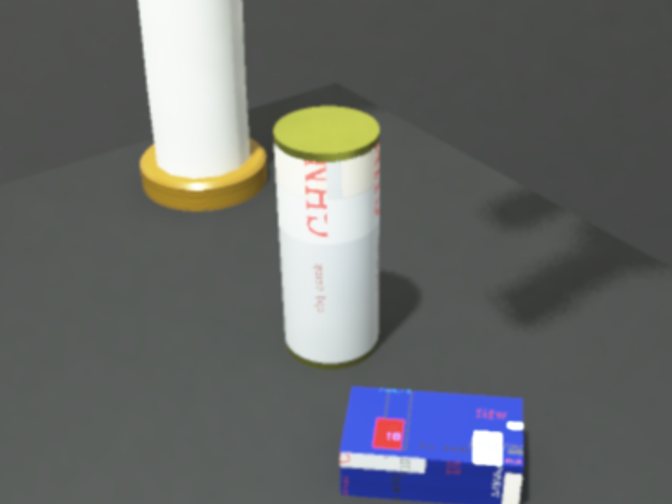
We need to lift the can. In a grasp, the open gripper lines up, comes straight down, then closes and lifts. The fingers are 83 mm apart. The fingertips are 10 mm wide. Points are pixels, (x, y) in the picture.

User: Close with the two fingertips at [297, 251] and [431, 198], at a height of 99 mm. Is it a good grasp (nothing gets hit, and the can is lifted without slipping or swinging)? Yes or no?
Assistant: No
